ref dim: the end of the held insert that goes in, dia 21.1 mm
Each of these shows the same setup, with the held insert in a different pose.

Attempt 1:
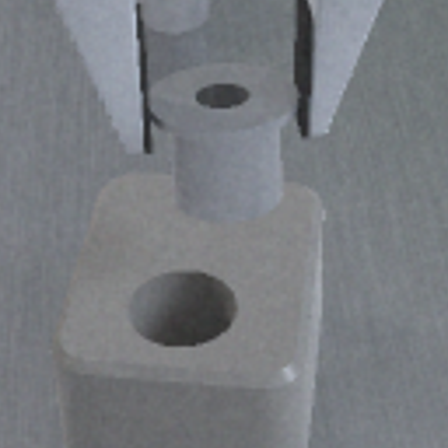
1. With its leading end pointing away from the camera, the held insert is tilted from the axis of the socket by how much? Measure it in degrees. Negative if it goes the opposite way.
-8

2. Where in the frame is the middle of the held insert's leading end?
(227, 194)

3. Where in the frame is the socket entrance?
(182, 307)

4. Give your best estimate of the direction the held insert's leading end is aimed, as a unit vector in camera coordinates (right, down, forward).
[0.05, 0.89, 0.46]

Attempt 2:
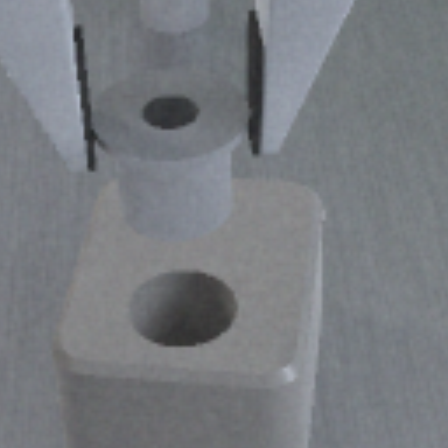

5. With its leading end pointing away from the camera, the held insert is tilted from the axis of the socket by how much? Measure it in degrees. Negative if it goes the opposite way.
0

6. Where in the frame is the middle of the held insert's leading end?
(176, 204)

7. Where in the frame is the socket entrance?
(182, 307)

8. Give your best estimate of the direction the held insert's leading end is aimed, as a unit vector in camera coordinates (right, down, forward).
[0.04, 0.81, 0.59]

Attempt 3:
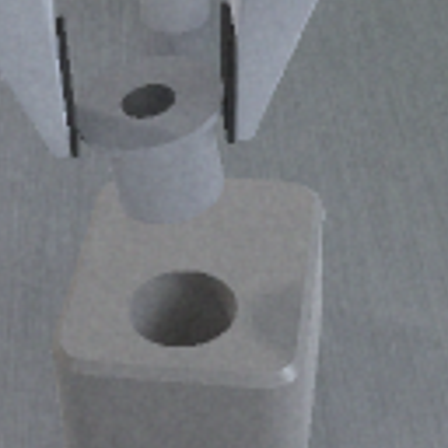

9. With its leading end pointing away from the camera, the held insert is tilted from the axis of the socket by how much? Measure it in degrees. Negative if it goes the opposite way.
1

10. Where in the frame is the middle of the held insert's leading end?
(170, 187)

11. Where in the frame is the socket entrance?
(182, 307)

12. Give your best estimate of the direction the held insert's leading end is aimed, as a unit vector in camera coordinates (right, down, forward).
[0.19, 0.78, 0.59]

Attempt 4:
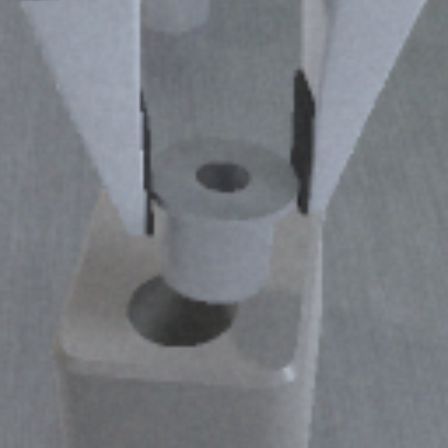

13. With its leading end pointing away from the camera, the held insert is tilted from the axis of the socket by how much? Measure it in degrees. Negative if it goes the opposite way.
-5

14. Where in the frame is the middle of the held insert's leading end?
(214, 269)

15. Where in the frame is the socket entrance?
(182, 307)

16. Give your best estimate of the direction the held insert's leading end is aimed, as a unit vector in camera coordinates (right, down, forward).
[-0.07, 0.86, 0.50]

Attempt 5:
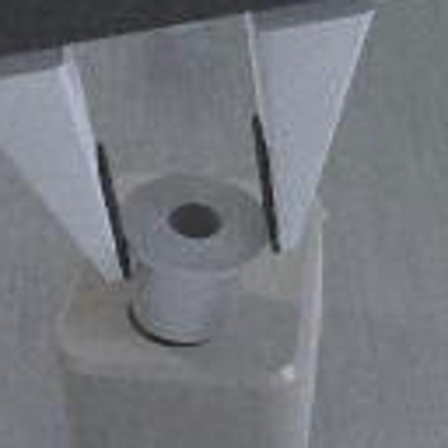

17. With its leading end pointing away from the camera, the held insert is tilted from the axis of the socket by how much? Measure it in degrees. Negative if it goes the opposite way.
0

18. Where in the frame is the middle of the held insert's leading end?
(184, 304)

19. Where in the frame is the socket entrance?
(182, 307)

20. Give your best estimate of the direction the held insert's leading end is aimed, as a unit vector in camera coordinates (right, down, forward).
[-0.10, 0.81, 0.58]

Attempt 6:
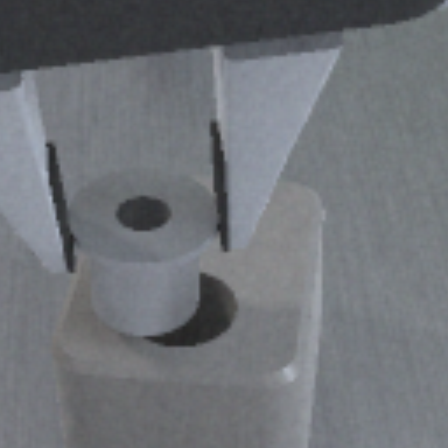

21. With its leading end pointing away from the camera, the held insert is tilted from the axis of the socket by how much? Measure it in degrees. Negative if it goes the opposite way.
-1

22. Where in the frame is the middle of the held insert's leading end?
(145, 298)

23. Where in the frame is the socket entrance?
(182, 307)

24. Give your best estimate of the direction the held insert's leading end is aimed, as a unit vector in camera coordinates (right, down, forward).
[-0.01, 0.82, 0.57]

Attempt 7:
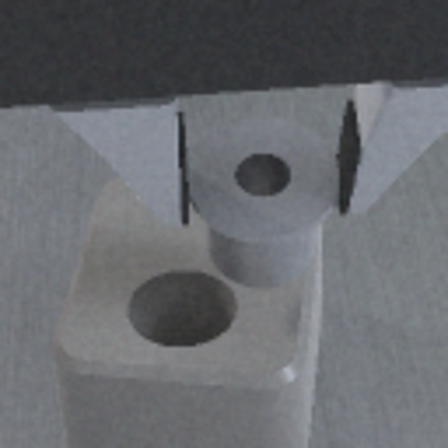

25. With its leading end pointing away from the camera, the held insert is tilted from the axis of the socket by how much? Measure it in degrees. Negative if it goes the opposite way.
12

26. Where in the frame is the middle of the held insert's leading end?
(261, 243)

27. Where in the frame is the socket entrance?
(182, 307)

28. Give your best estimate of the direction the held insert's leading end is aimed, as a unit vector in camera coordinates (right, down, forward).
[0.03, 0.66, 0.75]

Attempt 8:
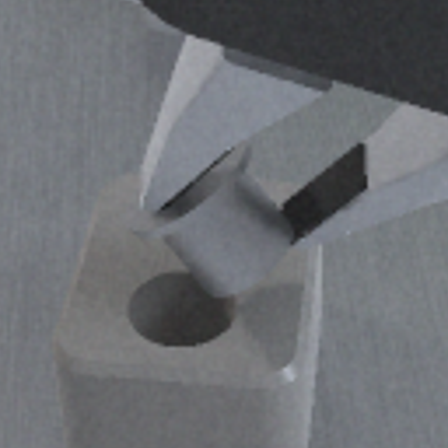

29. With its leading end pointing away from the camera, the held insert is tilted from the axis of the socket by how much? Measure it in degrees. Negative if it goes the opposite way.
-11

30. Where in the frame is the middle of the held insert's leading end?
(248, 257)

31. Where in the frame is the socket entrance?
(182, 307)

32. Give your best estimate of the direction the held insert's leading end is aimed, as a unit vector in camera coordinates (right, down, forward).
[0.58, 0.74, 0.35]
